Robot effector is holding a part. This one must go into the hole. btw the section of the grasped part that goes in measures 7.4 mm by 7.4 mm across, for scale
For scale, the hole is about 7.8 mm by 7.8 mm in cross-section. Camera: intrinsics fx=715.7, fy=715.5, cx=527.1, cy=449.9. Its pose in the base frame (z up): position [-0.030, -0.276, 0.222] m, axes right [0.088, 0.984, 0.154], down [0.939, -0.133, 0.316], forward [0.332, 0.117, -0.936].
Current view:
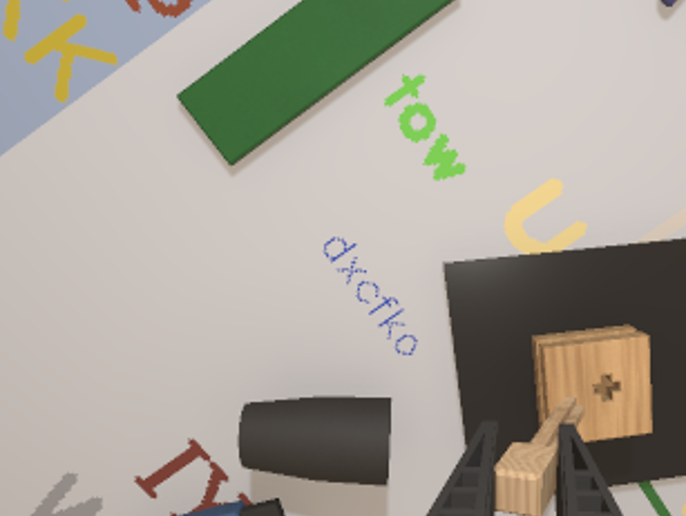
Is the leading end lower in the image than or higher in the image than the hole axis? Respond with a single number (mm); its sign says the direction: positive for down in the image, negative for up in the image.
+1.7
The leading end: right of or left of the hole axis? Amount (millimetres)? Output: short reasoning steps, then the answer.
Leading end at (571, 408), hole at (607, 388)
Gap along the axis ≈ 14.2 mm
Pushed straight in, it lands at (560, 396)
Its miss has a component of 46.4 px left
Scale that way ≈ 3.38 px/mm
Offset = 46.4 / 3.38 = 13.7 mm
So: 13.7 mm left
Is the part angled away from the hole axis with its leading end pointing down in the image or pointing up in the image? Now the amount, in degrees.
7 deg up
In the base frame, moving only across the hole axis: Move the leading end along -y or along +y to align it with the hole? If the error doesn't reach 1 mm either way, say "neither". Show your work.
Move right ≈ 13.8 mm, along [0.09, 1.00, 0.00]
Move down in the image ≈ -1.7 mm, along [1.00, -0.09, 0.00]
y: 13.8 × 1.0 + -1.7 × -0.09 = 14.0 mm
So: +y
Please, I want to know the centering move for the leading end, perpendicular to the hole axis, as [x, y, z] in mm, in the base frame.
[-0.5, 13.8, 0.0]
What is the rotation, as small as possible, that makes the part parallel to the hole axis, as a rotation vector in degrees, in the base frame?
[-26, -5, 0]
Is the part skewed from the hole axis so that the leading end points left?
No
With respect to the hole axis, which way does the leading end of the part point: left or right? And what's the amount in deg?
25 deg right
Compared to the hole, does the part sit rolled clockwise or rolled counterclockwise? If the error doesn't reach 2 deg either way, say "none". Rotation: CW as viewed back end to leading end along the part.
Clockwise
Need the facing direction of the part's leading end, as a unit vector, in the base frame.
[-0.08, 0.44, -0.90]
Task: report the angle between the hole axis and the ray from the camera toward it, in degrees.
20
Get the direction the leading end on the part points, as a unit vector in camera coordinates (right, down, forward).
[0.29, -0.42, 0.86]
